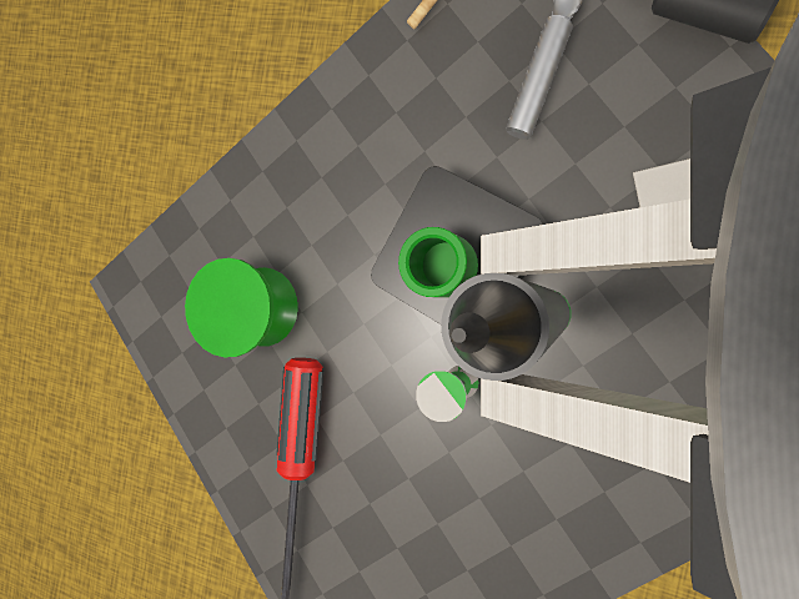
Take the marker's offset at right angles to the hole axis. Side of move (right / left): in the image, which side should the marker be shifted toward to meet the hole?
Left

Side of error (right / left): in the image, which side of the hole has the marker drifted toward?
Right

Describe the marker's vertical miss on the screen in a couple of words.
Too far down

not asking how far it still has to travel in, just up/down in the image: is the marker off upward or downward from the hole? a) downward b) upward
a

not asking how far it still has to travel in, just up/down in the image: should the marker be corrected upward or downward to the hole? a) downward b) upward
b
